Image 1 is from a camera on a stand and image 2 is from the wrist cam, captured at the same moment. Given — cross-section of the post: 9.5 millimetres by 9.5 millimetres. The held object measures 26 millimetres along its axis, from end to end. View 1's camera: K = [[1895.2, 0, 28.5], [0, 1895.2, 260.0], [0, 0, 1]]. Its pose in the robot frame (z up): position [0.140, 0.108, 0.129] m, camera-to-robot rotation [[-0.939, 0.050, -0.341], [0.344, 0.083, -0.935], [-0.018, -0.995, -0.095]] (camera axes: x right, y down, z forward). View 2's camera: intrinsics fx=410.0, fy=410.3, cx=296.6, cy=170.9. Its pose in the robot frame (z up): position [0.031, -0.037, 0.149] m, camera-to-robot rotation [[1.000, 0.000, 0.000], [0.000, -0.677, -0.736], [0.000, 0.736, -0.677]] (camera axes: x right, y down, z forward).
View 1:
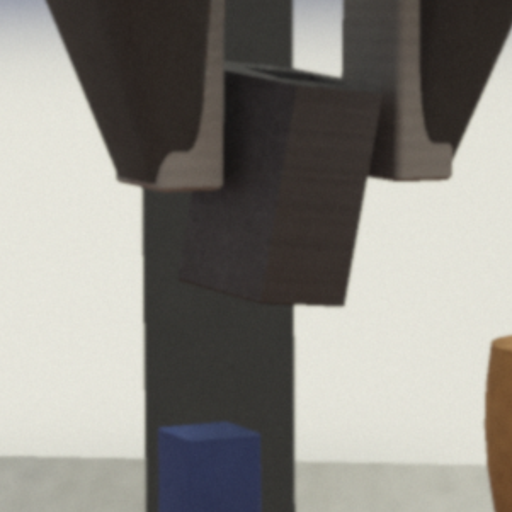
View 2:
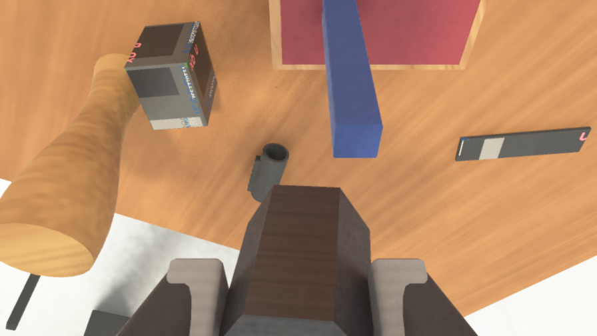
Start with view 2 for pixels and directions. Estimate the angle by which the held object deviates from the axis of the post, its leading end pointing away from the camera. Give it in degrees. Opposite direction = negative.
9

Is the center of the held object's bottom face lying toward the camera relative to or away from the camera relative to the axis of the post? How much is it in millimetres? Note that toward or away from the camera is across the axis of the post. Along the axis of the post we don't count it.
5.1 mm away

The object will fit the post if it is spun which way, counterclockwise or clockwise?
clockwise

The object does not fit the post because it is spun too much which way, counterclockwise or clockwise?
counterclockwise

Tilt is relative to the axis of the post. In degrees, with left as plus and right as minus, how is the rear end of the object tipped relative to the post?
+5°

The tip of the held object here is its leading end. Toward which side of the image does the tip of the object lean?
Right

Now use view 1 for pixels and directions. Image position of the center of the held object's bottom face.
(261, 285)

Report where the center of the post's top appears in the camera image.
(208, 431)

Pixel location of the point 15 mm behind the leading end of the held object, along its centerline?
(281, 166)

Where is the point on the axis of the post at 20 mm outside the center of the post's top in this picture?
(207, 265)

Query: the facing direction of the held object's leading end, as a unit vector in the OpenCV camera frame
[-0.14, 0.97, 0.20]

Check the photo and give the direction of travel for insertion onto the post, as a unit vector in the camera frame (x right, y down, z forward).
[0.02, 1.00, 0.10]

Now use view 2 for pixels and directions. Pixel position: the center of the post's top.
(357, 142)

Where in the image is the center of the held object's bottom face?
(308, 225)

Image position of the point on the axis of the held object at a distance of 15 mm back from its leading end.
(299, 291)

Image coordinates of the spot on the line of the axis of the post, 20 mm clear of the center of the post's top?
(368, 220)

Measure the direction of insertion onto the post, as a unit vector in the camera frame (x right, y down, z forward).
[0.00, -0.74, 0.68]

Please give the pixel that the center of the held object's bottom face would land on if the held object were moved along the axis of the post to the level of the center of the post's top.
(306, 163)

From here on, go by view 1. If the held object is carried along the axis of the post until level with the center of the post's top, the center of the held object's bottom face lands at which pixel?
(262, 416)

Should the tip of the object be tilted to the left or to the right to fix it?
The tip should be tilted to the right.

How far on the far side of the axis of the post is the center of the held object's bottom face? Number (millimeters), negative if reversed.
10.3

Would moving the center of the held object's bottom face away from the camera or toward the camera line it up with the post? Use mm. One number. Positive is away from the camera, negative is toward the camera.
-10.3
